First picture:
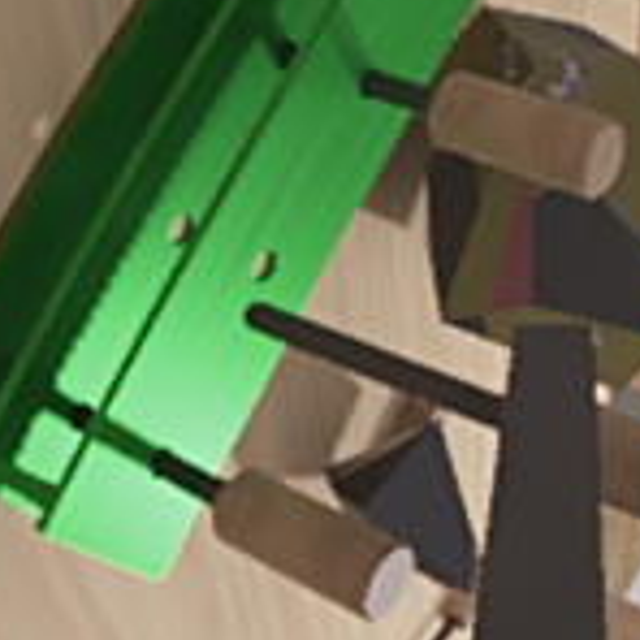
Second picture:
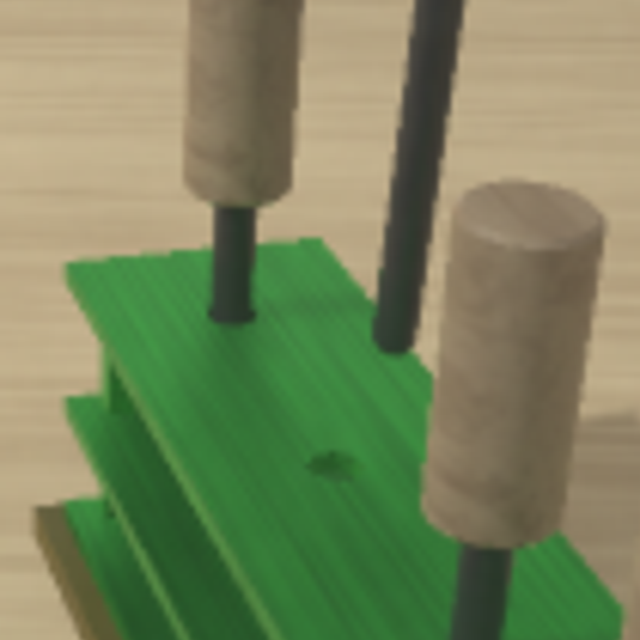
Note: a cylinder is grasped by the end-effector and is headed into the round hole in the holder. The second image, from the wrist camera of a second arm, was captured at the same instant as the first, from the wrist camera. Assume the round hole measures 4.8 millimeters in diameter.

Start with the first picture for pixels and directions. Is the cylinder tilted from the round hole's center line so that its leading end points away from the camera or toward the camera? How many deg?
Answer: 1° away
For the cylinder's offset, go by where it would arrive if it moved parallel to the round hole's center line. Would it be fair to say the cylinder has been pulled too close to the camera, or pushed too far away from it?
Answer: pulled
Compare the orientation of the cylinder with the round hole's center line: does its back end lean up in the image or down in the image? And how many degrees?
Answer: 2° up
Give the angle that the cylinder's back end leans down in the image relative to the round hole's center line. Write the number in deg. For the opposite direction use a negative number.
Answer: -2
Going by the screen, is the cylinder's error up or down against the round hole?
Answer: The error is down on the screen.
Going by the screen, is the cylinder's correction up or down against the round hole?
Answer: The correction is up on the screen.
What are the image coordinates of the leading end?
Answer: [246, 311]
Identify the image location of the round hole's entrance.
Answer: [265, 267]
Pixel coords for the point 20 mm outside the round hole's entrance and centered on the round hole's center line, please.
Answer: [384, 317]
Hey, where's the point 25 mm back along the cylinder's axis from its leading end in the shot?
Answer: [406, 376]
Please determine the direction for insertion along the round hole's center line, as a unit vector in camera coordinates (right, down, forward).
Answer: [-0.87, -0.32, 0.38]
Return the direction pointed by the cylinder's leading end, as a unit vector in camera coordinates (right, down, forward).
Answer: [-0.87, -0.29, 0.40]
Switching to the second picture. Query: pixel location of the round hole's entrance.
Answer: [336, 466]
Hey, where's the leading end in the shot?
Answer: [392, 353]
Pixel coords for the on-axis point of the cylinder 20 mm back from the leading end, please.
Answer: [420, 145]
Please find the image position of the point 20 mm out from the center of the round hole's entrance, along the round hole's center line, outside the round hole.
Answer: [353, 257]
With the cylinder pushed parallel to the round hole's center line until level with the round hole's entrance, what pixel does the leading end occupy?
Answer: [386, 413]
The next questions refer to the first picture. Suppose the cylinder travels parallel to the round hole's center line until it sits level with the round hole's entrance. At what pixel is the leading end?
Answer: [210, 295]
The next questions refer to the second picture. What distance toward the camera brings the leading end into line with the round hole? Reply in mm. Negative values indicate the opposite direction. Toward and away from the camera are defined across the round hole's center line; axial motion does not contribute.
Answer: +10.0
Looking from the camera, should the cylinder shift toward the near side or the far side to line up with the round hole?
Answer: Near side
